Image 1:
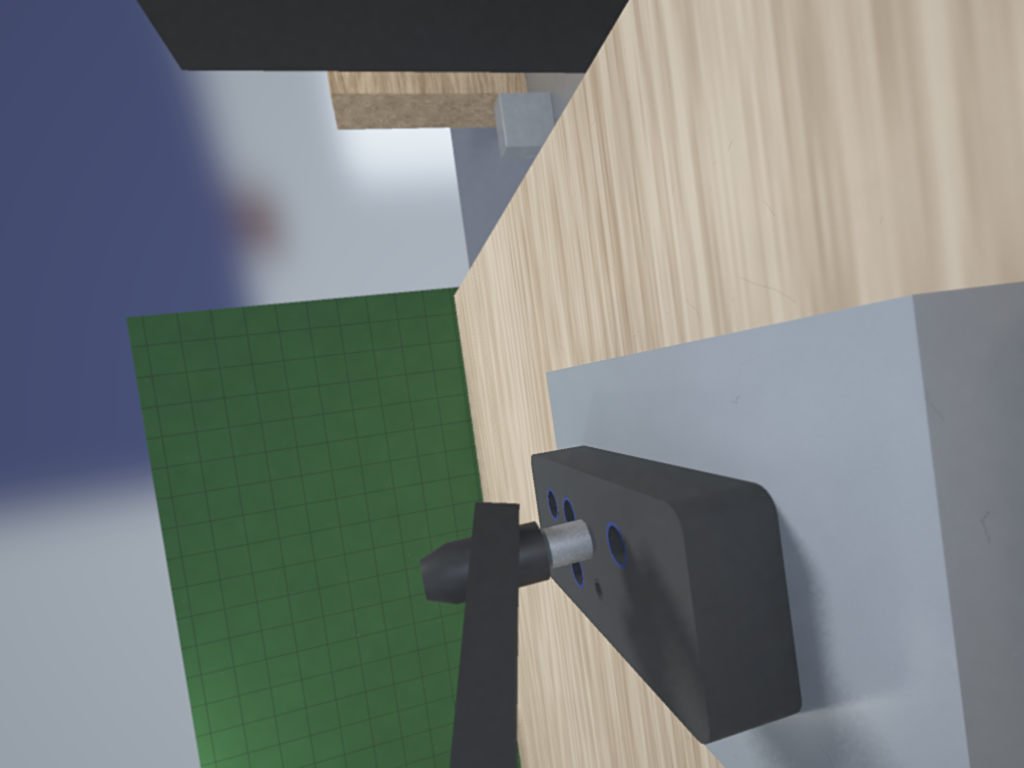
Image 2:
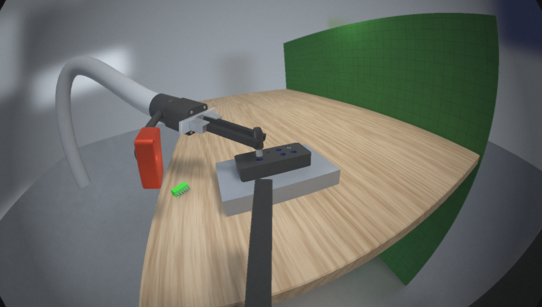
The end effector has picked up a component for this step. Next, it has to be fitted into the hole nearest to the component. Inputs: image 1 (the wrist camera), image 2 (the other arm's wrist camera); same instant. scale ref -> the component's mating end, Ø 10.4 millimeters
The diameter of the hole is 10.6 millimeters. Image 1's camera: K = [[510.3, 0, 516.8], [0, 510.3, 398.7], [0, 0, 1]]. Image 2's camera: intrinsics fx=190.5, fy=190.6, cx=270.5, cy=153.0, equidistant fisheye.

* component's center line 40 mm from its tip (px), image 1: (442, 575)
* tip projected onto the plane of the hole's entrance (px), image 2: (259, 160)
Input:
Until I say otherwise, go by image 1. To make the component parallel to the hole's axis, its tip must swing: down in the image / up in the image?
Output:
down
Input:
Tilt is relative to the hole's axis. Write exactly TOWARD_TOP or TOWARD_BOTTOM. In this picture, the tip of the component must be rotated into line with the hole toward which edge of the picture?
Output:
TOWARD_BOTTOM
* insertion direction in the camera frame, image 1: [0.96, -0.14, 0.23]
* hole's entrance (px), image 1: (616, 544)
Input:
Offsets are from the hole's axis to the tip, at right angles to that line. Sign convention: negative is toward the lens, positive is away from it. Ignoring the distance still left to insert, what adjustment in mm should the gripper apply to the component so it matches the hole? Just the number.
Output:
2.5
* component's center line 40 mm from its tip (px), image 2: (257, 130)
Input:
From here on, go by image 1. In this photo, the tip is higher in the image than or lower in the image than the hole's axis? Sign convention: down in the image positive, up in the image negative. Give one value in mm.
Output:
-3.3
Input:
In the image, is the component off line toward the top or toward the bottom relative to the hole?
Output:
Toward the top
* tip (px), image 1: (590, 537)
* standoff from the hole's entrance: 7.5 mm
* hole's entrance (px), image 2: (259, 159)
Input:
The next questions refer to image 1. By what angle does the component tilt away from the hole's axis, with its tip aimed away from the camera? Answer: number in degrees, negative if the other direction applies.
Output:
-3
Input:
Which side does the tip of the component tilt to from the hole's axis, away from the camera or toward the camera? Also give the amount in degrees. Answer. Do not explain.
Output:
toward, 3°
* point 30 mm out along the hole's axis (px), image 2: (258, 141)
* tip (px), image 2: (259, 156)
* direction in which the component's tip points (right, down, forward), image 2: [0.06, 0.92, 0.38]
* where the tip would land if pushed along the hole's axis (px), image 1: (616, 531)
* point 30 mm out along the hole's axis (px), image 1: (510, 568)
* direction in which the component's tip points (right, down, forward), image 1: [0.96, -0.18, 0.20]
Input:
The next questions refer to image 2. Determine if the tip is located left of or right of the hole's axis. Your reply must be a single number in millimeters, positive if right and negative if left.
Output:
-0.3
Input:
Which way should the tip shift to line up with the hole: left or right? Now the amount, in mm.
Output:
right, 0.3 mm
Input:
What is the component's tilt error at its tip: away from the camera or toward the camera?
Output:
The tip is off by 3° toward the camera.
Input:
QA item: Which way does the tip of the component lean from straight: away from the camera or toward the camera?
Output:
The tip leans 3° toward the camera.
